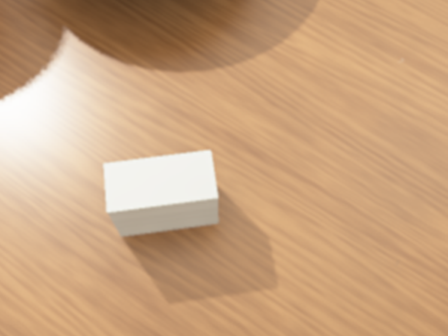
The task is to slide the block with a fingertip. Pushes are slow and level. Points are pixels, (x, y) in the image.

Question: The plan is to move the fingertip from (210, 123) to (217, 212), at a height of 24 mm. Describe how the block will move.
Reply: It slides, and turns clockwise by about 65° (seen from above).
